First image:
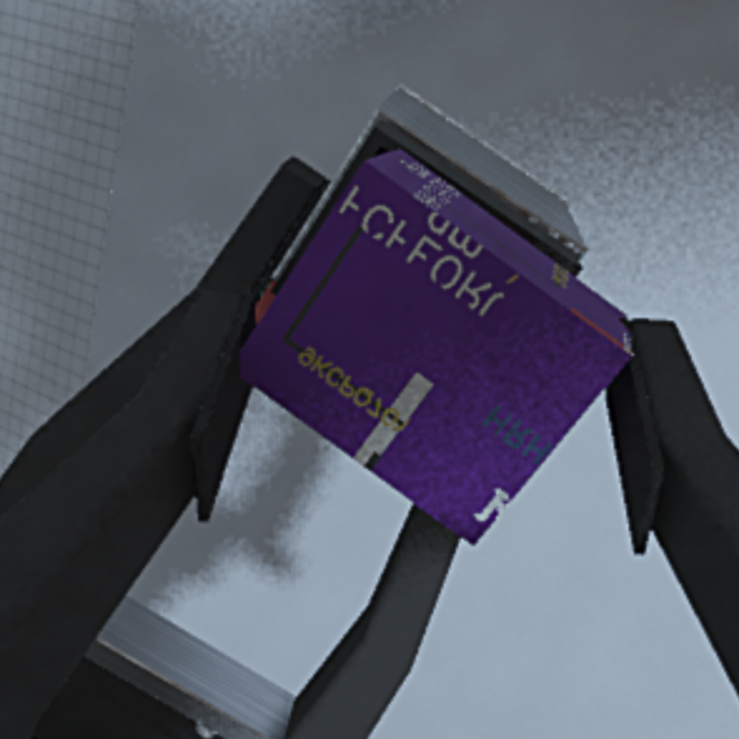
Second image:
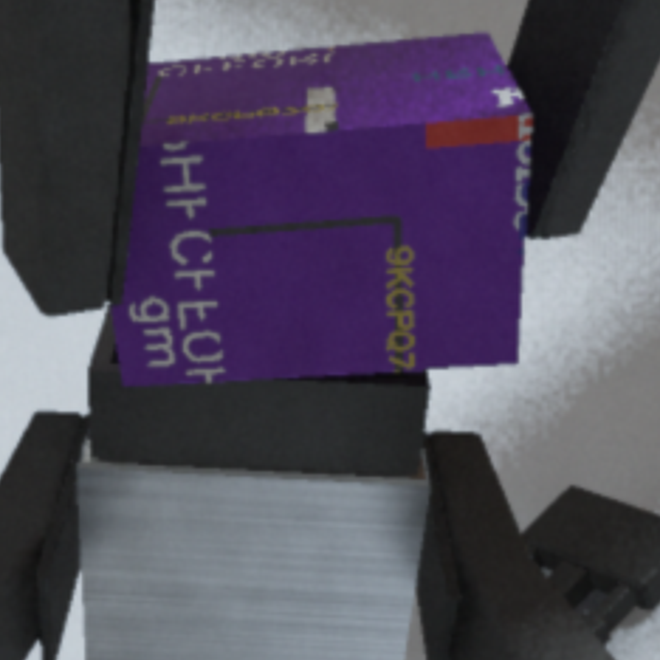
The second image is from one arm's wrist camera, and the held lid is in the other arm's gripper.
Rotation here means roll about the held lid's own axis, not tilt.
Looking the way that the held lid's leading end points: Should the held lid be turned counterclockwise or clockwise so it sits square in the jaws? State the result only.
counterclockwise

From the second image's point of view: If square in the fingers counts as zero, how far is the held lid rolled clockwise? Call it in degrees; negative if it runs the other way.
31

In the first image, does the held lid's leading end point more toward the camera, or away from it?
away

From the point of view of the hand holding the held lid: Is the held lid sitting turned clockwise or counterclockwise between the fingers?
clockwise

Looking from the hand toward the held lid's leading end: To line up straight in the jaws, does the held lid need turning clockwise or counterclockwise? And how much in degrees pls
counterclockwise, 31°
